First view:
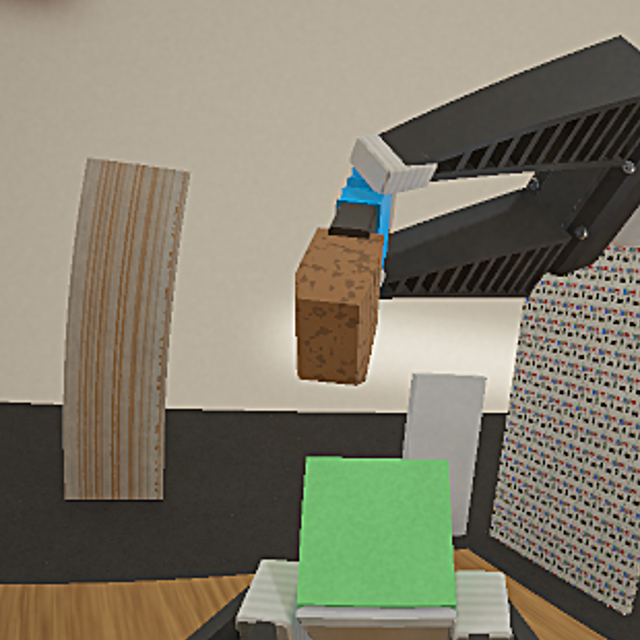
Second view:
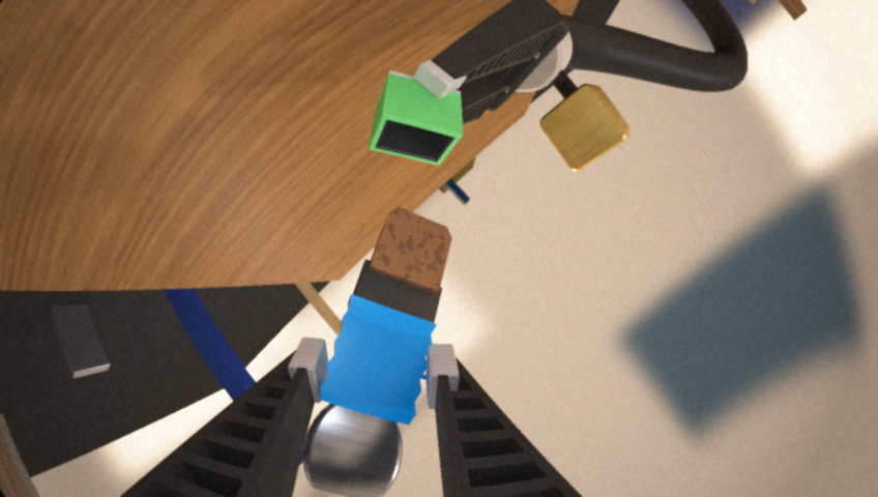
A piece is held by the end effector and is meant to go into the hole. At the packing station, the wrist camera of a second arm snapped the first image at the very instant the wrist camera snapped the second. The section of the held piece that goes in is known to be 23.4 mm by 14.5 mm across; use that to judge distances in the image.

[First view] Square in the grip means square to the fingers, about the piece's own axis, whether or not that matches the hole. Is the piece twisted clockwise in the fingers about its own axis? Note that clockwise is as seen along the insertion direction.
Yes
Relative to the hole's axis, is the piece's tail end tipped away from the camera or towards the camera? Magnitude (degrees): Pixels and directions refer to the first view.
15 deg away
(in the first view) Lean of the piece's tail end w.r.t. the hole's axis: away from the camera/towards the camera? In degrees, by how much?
15 deg away
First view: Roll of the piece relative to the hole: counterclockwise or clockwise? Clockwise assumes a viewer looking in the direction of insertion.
Counterclockwise
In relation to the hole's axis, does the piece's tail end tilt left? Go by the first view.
No
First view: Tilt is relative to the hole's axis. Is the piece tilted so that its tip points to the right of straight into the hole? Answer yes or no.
no
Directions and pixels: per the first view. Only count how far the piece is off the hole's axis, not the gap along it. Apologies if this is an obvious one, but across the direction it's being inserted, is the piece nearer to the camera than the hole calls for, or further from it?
nearer
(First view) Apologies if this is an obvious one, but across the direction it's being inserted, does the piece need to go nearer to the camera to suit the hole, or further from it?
further
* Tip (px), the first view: x=327, y=344
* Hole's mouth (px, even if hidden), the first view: x=380, y=499
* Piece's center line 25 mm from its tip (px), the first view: x=348, y=278
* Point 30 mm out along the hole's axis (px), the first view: x=383, y=360
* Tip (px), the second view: x=418, y=224
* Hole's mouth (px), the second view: x=413, y=142
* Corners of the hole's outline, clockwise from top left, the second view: x=388, y=121, x=452, y=138, x=435, y=160, x=377, y=147
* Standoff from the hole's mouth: 29 mm
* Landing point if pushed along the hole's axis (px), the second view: x=420, y=161
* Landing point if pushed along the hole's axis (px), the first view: x=314, y=480
